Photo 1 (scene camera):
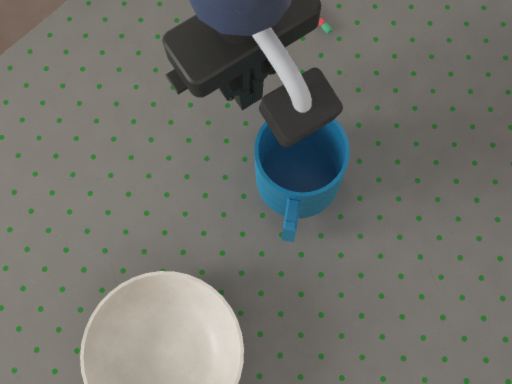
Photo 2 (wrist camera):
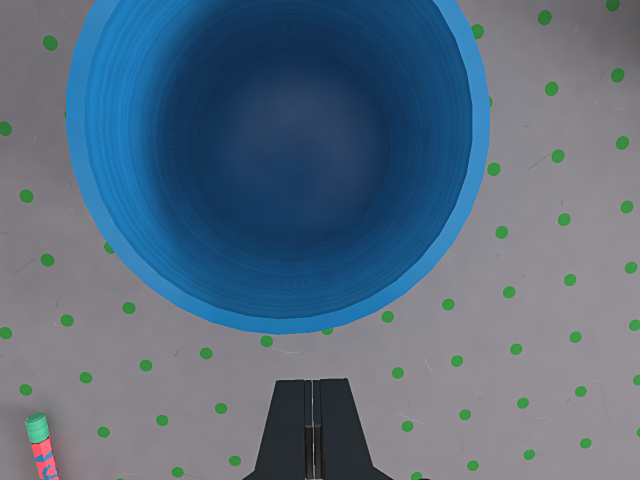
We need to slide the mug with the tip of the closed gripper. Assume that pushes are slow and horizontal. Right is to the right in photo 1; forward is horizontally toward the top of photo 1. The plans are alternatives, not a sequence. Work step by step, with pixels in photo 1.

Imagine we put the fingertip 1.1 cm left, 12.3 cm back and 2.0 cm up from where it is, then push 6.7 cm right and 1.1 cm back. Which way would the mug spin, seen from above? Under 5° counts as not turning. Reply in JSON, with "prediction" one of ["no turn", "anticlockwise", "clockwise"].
Center of mass: (298, 172)
Path: (234, 219) to (310, 232)
Looking along the push, its line passes 6.1 cm right of the center of mass.
Pushing on the right turns it counterclockwise.
Answer: {"prediction": "anticlockwise"}

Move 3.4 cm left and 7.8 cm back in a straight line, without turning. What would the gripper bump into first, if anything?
Path of the gripper's tip: (247, 97) to (210, 176)
Height above the table: 5.0 cm to 5.0 cm
Nothing is in the way.
Answer: Nothing

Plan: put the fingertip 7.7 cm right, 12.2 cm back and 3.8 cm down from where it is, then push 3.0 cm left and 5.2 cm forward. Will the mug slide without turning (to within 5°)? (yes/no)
Center of mass: (298, 172)
Path: (329, 231) to (296, 179)
The line of the push goes through the center of mass.
That leaves almost no lever to turn it.
Answer: yes
